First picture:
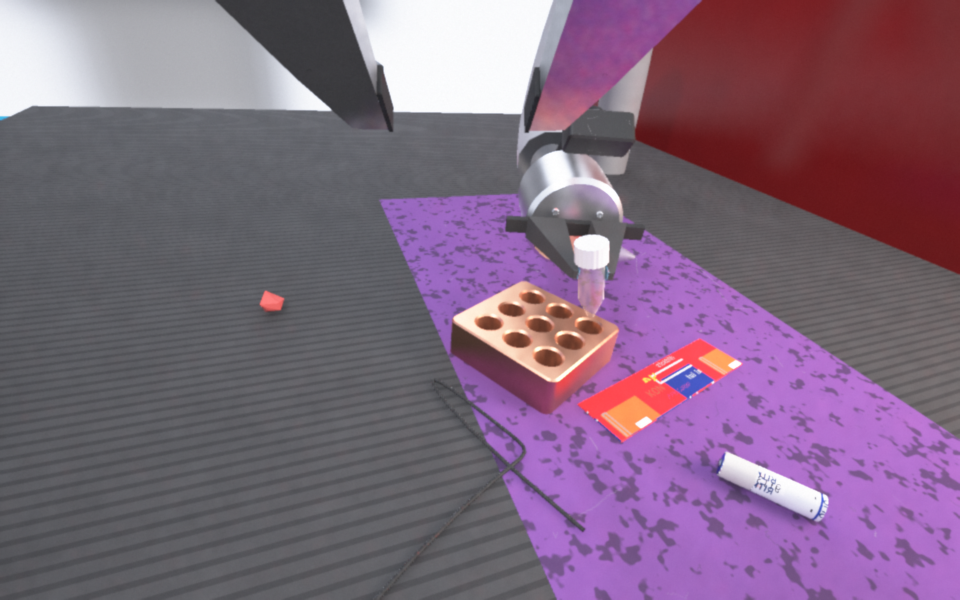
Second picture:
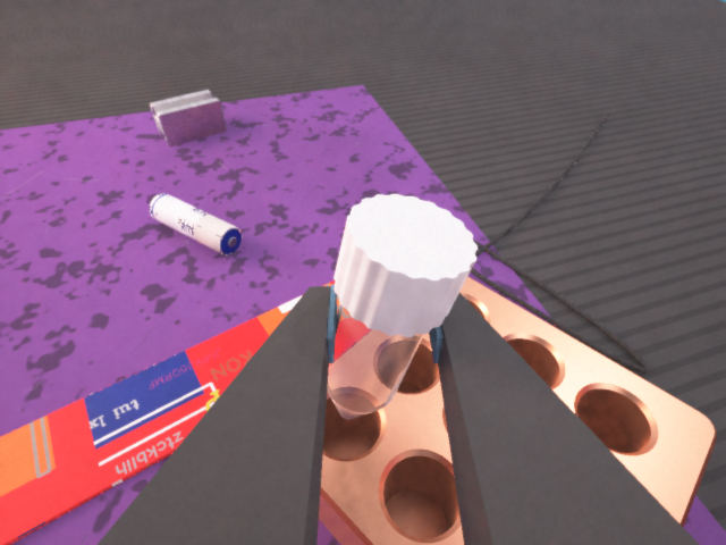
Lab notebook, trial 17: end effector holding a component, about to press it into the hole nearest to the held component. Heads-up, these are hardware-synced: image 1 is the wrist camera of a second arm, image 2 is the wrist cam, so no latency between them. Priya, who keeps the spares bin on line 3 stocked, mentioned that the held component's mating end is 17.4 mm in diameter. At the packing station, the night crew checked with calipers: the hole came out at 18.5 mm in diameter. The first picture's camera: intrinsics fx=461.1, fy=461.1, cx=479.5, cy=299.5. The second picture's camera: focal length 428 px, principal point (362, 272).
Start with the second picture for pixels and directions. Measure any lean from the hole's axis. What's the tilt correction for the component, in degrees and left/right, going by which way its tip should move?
12° right
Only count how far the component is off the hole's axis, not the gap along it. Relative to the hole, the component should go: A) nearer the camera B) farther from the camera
B
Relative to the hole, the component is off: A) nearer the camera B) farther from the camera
A
